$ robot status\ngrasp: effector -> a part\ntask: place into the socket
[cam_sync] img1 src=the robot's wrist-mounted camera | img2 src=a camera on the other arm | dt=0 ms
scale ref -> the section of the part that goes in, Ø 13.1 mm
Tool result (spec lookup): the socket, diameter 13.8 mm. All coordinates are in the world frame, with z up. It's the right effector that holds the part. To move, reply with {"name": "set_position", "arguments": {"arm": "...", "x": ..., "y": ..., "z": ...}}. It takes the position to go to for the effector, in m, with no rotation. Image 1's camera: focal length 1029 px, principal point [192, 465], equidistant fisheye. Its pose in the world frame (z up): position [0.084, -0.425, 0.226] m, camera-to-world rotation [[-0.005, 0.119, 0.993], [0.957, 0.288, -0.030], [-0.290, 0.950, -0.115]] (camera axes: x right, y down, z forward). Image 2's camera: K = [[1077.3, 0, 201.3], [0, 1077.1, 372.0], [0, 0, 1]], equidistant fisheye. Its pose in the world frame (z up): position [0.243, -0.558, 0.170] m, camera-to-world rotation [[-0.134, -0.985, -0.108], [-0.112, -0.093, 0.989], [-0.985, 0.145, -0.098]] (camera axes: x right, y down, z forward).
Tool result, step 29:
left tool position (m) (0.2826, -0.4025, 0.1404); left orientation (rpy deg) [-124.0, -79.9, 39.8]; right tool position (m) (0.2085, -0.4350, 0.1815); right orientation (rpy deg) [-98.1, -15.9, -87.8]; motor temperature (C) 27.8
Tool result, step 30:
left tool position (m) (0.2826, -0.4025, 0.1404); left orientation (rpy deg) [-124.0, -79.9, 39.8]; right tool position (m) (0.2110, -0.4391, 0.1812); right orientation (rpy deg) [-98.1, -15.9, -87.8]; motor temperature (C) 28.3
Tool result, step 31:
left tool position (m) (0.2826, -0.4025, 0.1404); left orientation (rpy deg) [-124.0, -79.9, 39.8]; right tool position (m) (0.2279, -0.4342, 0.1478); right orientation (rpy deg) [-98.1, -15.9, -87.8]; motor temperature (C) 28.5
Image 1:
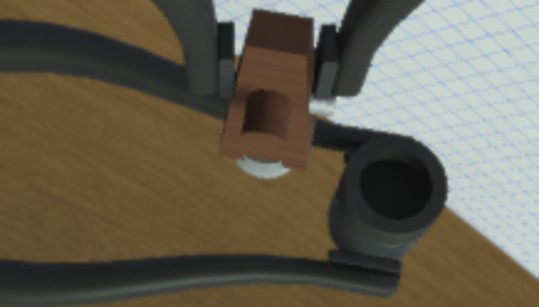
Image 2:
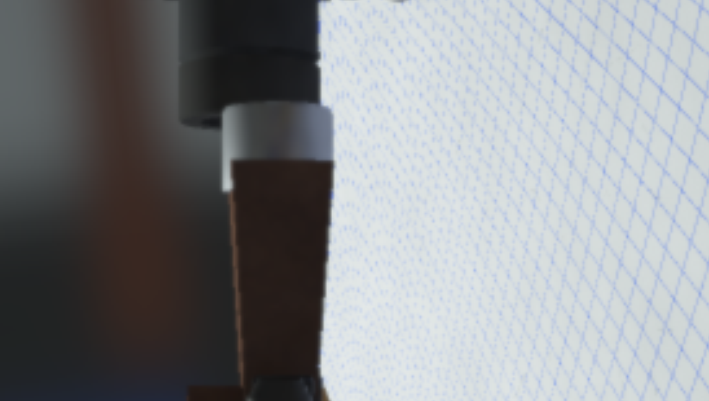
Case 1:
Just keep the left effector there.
{"name": "set_position", "arguments": {"arm": "left", "x": 0.2826, "y": -0.4025, "z": 0.1404}}
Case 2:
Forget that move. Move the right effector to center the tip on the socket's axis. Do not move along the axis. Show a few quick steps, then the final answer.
Now at (0.2279, -0.4342, 0.1478)
Move by (-0.0001, 0.0251, -0.0006)
x: 0.2279 - 0.0001 = 0.2278
y: -0.4342 + 0.0251 = -0.4091
z: 0.1478 - 0.0006 = 0.1472
=> {"name": "set_position", "arguments": {"arm": "right", "x": 0.2278, "y": -0.4091, "z": 0.1472}}
